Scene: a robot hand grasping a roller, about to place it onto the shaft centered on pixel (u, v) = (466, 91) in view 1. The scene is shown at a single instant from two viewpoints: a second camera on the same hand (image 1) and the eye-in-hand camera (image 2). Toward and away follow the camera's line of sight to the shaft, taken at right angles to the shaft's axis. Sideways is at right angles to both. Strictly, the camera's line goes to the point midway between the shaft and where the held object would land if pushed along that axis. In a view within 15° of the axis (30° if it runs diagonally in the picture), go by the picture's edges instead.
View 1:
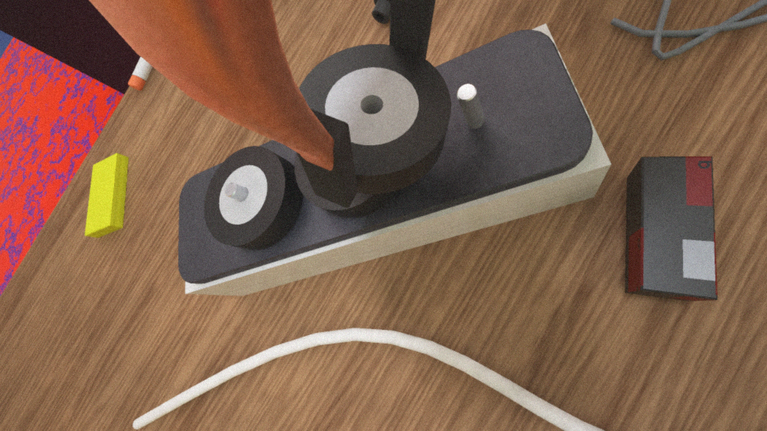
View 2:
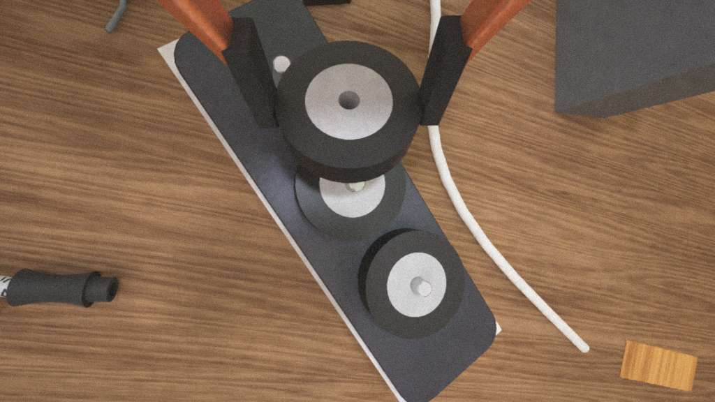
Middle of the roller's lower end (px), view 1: [374, 130]
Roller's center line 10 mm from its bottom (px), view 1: [372, 111]
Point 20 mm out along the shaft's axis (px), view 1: [453, 51]
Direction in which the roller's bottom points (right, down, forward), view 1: [0.04, 0.35, 0.94]
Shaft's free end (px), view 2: [282, 63]
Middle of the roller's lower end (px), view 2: [348, 122]
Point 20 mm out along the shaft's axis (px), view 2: [284, 36]
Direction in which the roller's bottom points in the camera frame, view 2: [-0.03, 0.30, 0.95]
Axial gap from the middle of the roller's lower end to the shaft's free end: 9.0 mm
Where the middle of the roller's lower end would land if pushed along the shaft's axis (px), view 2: [343, 128]
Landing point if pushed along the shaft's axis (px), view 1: [385, 142]
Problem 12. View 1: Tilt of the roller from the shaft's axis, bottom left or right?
Left
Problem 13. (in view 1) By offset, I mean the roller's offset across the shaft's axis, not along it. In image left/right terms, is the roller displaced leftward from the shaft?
Yes
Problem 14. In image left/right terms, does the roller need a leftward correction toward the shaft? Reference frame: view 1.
No
